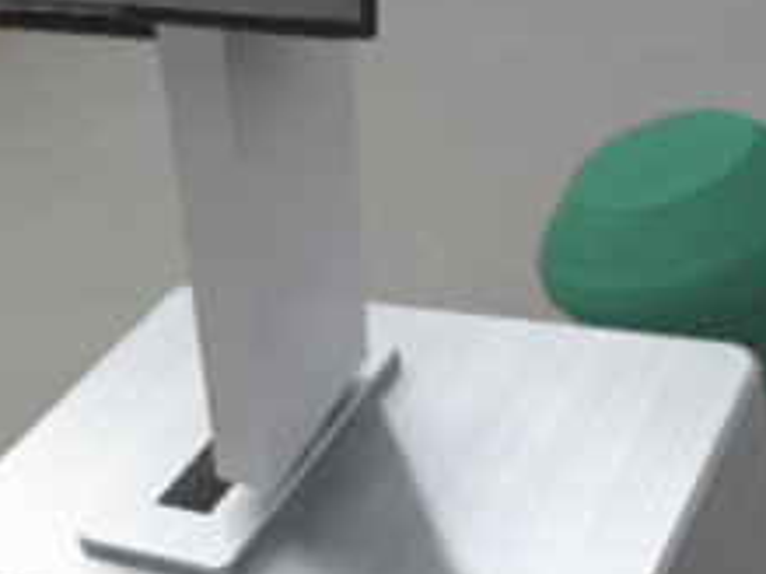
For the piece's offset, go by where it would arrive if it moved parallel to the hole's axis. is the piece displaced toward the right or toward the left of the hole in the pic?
toward the right

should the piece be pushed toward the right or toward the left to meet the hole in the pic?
toward the left

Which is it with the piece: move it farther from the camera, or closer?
Move it farther from the camera, 3 mm.

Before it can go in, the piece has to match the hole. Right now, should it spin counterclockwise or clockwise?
clockwise

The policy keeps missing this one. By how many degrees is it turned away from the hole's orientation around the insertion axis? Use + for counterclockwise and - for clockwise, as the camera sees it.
4°

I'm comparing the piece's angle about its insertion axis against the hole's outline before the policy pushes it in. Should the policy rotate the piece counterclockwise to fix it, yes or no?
No.

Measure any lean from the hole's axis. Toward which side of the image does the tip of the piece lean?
Left

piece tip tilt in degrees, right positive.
-10

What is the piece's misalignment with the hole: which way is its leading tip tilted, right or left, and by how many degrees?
Left, 10 degrees

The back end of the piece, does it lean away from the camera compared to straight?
No

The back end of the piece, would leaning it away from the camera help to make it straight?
Yes

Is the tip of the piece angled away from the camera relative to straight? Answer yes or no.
yes
